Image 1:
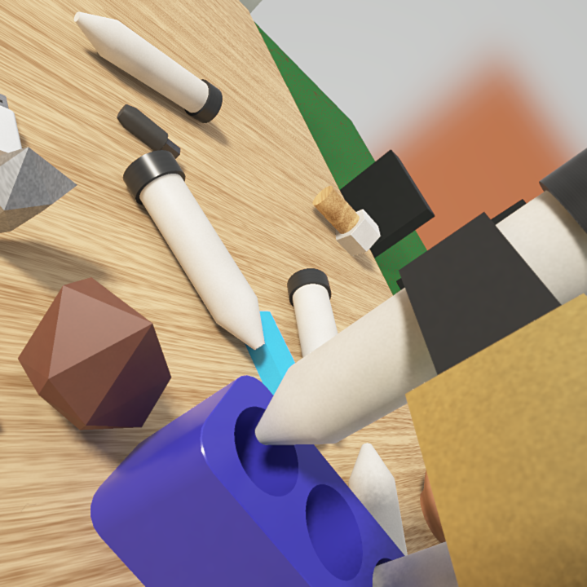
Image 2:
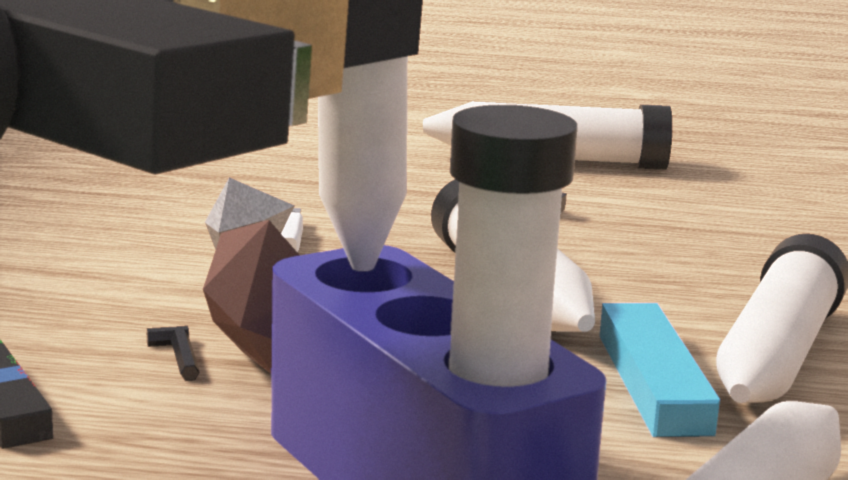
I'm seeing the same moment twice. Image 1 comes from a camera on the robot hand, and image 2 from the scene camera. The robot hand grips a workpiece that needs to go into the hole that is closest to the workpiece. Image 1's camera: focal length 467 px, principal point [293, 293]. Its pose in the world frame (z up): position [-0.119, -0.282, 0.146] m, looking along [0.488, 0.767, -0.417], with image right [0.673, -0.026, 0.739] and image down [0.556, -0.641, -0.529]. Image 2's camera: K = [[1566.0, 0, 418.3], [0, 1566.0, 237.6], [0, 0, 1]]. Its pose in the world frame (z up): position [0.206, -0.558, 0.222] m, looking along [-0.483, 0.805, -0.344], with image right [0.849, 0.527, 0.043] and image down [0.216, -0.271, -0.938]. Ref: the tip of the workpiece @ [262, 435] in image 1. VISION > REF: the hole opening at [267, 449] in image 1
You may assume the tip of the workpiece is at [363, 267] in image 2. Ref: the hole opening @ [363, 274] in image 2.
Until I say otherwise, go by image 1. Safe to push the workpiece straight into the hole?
No. Move the workpiece 5 mm down in the image. Then push it straight in.
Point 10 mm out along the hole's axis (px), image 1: [291, 436]
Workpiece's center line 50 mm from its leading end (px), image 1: [389, 356]
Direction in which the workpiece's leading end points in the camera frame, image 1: [-0.71, 0.55, 0.43]
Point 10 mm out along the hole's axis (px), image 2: [364, 241]
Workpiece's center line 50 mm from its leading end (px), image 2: [362, 102]
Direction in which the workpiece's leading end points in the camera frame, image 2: [-0.01, 0.95, 0.32]
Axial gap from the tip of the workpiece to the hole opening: 0 mm
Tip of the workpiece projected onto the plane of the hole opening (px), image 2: [363, 268]
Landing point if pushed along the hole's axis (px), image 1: [262, 435]
